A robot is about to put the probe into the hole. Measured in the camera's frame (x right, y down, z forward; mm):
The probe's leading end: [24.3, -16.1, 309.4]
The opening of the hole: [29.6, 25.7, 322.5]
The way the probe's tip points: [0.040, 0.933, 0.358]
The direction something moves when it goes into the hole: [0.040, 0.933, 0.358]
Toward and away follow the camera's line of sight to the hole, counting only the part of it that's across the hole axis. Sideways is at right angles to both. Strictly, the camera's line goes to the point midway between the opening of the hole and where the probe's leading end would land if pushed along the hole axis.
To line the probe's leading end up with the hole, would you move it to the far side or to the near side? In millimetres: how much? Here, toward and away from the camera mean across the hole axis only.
Near side, 2.4 mm
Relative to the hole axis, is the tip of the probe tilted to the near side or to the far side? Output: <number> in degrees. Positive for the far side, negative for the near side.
0
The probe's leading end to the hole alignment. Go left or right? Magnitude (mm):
Right, 3.7 mm
